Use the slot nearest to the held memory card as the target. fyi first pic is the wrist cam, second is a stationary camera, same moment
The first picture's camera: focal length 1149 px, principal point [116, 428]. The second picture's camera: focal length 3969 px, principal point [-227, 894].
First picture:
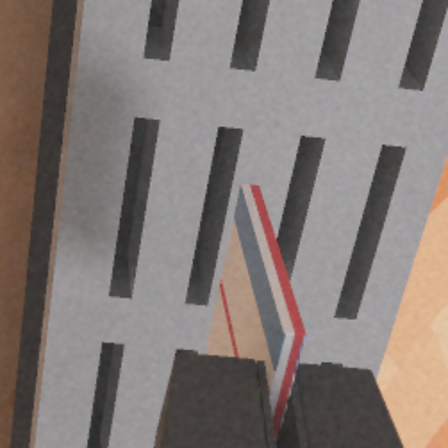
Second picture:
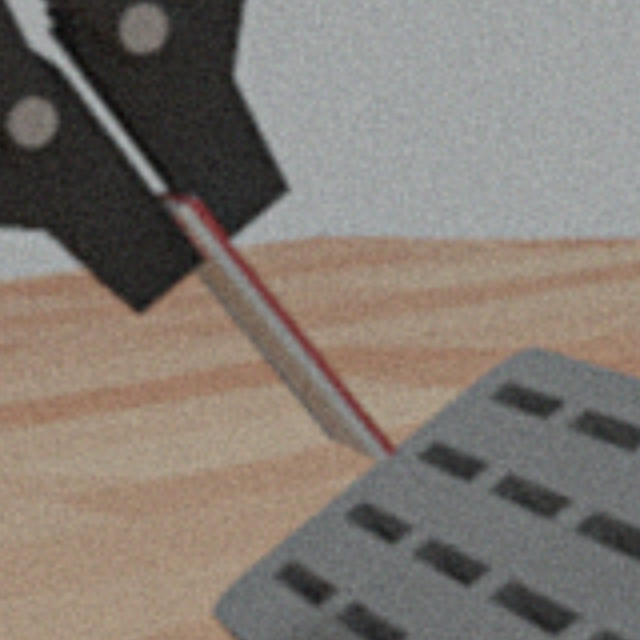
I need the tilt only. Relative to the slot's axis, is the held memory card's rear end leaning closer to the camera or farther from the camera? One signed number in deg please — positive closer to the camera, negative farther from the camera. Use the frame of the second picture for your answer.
0
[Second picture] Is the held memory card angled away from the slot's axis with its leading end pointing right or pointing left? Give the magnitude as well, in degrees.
0°
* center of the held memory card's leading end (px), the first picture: [229, 277]
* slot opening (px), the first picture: [212, 220]
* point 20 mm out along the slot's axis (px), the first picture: [231, 298]
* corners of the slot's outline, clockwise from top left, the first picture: [218, 126], [243, 129], [207, 305], [184, 303]
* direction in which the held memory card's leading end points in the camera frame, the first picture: [-0.03, -0.59, 0.81]
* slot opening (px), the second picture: [449, 561]
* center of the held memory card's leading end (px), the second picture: [363, 446]
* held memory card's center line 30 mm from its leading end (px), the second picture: [179, 215]
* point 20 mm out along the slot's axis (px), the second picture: [330, 410]
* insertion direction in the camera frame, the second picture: [0.64, 0.74, 0.21]
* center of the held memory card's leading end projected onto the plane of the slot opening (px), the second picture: [452, 558]
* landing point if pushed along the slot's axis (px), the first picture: [215, 221]
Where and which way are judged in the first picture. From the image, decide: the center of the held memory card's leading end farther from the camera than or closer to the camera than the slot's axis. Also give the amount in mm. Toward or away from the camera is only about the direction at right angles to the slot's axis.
farther, 0.2 mm
